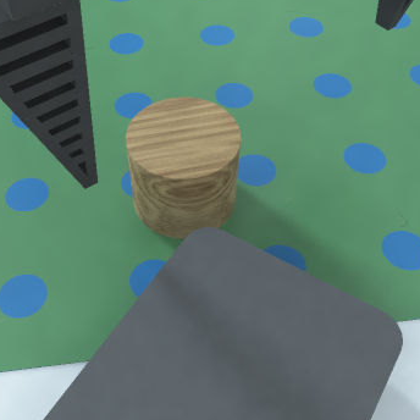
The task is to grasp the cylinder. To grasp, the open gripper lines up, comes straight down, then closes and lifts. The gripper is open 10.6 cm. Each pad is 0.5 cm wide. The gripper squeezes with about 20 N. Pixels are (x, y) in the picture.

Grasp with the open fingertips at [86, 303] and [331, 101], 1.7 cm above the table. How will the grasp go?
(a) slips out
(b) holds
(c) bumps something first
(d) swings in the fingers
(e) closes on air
a
